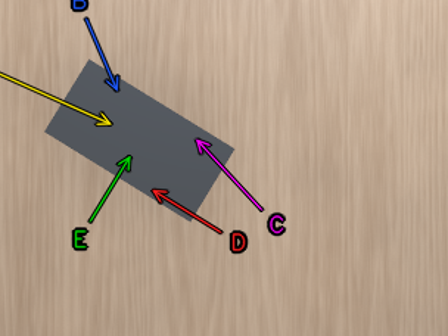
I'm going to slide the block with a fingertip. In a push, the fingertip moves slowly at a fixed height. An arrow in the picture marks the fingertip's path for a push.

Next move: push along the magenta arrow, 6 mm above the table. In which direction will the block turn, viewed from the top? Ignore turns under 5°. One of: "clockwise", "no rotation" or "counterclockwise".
counterclockwise
